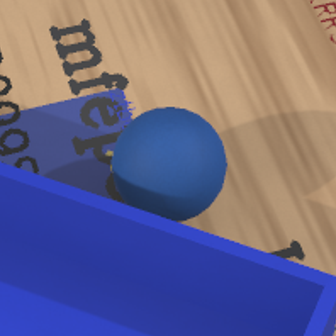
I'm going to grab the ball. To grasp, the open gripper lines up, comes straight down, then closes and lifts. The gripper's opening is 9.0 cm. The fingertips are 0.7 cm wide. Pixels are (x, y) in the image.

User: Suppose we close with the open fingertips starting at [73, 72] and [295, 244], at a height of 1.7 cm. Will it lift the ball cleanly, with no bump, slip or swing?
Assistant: Yes
